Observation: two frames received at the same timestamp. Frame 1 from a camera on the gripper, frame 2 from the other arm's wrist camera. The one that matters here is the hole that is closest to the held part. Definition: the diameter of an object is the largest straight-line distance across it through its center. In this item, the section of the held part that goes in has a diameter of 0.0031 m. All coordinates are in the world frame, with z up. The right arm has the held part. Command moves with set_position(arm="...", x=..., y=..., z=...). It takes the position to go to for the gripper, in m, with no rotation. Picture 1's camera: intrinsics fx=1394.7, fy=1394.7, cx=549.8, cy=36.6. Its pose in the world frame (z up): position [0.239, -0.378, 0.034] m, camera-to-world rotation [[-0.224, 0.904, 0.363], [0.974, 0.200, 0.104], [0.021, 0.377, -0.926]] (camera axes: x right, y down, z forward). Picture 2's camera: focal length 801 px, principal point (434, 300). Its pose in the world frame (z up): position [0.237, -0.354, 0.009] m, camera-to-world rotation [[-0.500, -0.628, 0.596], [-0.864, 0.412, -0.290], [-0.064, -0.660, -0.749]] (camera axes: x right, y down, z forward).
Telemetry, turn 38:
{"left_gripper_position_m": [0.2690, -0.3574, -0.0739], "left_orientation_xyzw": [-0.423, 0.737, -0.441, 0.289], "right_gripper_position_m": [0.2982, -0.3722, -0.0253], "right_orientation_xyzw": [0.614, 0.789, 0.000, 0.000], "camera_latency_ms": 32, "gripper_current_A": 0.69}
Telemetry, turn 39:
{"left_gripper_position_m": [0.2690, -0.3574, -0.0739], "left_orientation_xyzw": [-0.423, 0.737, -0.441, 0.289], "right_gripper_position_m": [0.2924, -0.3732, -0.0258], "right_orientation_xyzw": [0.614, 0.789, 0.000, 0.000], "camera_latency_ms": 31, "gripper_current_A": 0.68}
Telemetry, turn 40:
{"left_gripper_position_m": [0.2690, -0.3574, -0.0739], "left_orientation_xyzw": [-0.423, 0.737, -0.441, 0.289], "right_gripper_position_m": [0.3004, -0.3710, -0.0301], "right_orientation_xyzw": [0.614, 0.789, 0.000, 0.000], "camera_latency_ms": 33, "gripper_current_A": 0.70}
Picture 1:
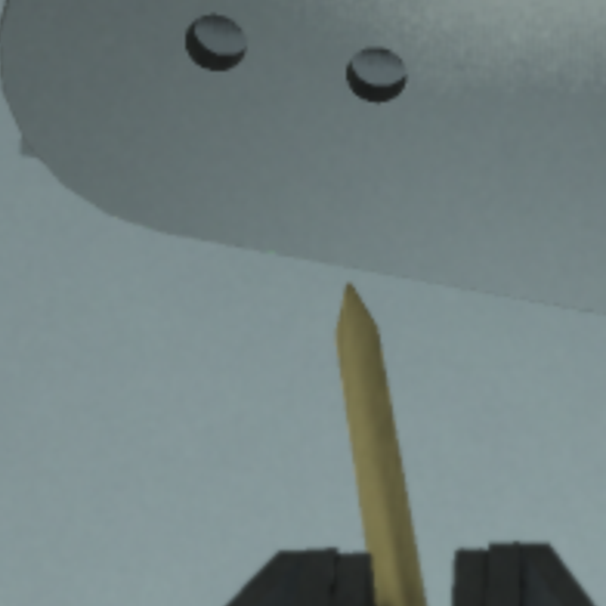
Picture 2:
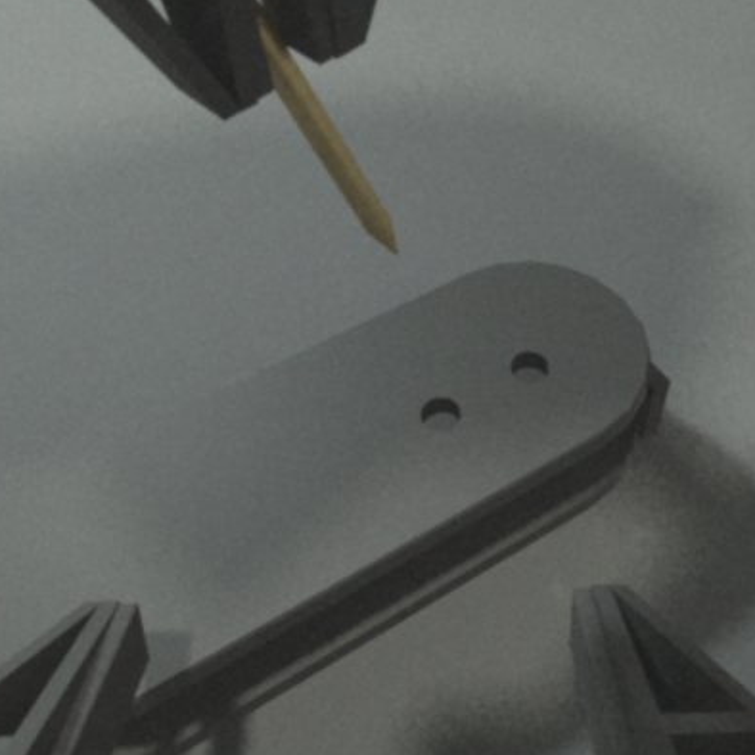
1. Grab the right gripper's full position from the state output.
[0.3004, -0.3710, -0.0301]
